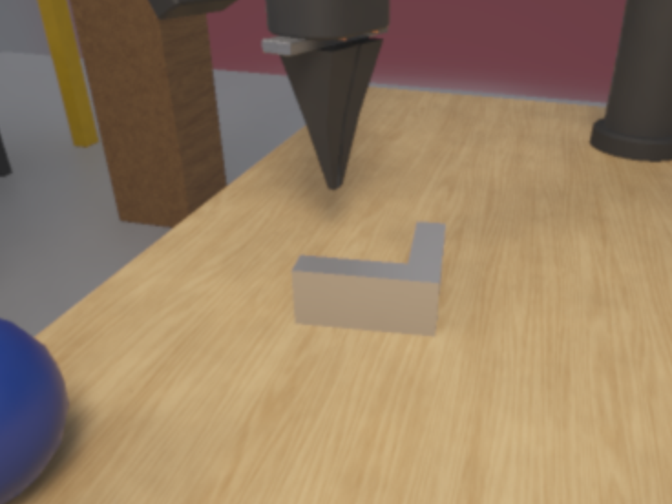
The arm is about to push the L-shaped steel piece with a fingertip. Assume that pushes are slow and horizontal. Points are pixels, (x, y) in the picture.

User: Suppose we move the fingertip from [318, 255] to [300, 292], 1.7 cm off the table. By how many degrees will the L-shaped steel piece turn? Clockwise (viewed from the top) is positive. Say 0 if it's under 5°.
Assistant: -19
